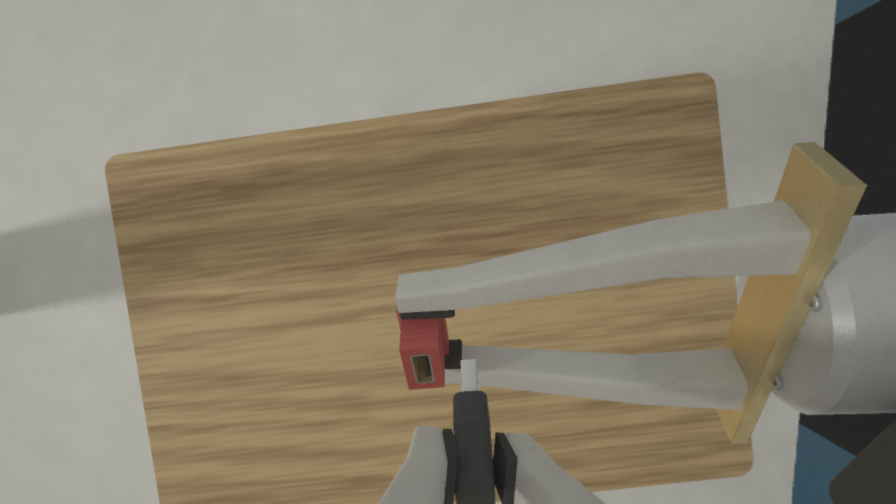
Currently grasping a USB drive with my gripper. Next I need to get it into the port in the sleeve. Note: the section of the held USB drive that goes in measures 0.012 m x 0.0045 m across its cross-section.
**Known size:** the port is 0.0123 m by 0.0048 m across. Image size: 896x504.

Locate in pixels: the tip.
[470, 372]
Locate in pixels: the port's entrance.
[422, 369]
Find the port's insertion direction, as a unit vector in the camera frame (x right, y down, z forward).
[-0.01, -0.61, 0.79]
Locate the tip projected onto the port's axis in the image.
[422, 385]
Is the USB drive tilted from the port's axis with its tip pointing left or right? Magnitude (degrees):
1° right
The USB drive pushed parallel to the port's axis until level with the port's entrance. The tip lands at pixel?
[469, 356]
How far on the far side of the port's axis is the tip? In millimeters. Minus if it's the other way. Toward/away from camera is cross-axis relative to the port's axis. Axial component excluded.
-5
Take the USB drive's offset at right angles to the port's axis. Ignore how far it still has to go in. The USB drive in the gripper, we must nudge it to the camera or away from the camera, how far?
Away from the camera, 5 mm.
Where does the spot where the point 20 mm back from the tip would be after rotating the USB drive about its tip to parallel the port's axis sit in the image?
[474, 433]
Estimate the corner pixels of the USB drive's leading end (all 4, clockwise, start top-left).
[460, 359], [476, 358], [479, 384], [464, 385]
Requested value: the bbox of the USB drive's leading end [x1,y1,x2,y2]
[460, 358, 479, 385]
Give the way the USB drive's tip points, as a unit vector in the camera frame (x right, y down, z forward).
[0.01, -0.62, 0.79]
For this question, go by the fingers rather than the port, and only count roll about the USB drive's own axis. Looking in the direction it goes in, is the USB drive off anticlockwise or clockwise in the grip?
anticlockwise
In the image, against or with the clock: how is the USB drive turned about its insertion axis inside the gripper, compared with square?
against the clock
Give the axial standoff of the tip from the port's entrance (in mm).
6
